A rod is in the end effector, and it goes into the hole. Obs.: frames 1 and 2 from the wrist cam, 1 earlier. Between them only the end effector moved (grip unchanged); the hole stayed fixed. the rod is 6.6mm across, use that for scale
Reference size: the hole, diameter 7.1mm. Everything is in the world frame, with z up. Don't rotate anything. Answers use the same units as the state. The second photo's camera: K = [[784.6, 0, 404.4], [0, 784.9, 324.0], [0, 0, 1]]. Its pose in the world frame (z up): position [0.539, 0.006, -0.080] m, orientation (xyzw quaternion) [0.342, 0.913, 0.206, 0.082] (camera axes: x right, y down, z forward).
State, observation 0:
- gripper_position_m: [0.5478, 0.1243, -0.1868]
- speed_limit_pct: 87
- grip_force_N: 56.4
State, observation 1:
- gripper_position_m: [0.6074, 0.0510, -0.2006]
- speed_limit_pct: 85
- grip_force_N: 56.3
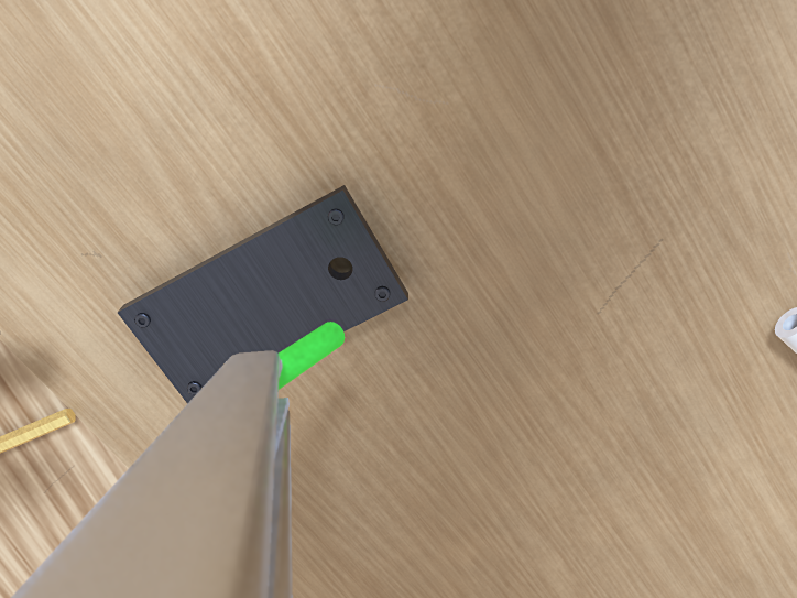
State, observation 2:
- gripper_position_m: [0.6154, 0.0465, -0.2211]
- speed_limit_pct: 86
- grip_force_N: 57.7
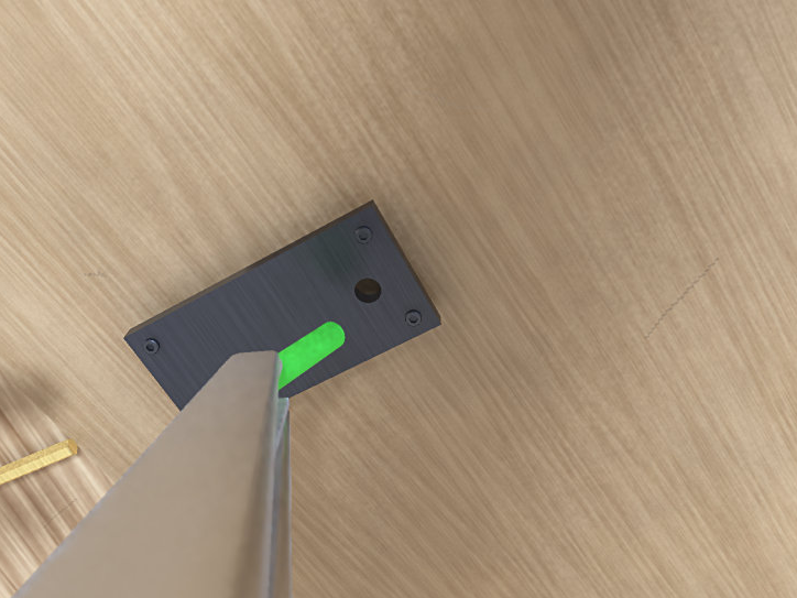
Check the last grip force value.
57.7 N
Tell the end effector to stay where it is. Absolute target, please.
[0.6154, 0.0465, -0.2211]
